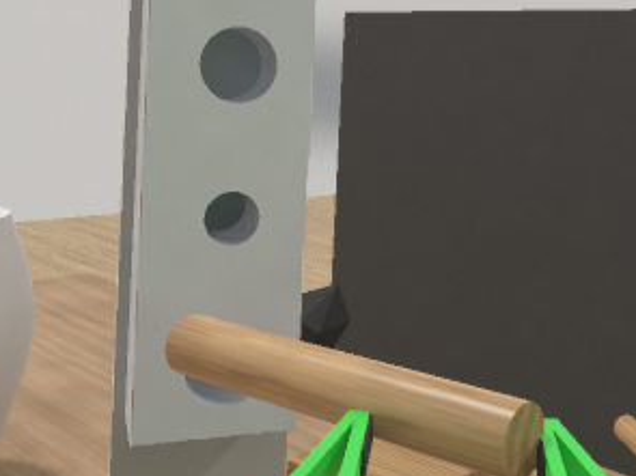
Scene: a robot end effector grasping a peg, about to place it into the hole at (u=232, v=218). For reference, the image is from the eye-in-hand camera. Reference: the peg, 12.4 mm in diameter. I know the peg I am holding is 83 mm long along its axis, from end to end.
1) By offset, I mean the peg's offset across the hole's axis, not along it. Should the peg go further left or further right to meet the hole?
right

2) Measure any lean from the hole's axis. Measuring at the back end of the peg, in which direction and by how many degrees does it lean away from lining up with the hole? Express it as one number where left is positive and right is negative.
-31°

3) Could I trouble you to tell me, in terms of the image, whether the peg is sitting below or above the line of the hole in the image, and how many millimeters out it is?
Below, 22.0 mm
